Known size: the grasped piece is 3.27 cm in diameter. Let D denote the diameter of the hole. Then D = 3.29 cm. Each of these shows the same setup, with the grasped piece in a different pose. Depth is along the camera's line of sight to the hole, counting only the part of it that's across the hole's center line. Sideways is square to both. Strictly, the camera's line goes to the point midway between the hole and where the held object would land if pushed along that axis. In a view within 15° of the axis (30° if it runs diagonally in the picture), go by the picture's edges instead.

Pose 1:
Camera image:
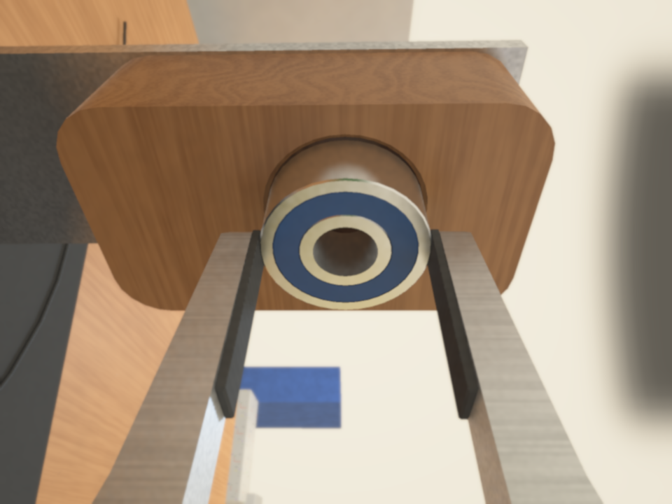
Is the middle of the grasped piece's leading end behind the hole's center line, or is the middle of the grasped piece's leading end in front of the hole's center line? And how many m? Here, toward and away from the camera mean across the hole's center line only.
0.0000 m

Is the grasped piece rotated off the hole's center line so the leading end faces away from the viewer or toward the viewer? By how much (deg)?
0°

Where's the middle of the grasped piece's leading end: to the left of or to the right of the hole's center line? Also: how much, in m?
0.0000 m

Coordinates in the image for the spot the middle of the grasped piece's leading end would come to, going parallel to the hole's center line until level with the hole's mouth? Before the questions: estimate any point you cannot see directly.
(345, 209)

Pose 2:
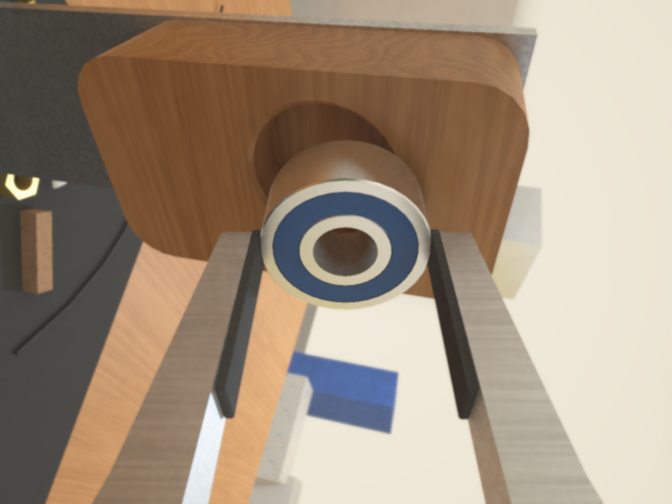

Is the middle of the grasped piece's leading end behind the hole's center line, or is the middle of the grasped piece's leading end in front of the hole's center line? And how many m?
Behind, 0.0007 m

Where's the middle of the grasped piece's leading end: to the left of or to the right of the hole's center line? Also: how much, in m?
Right, 0.0075 m

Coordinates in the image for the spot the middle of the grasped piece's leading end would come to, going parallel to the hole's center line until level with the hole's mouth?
(351, 194)
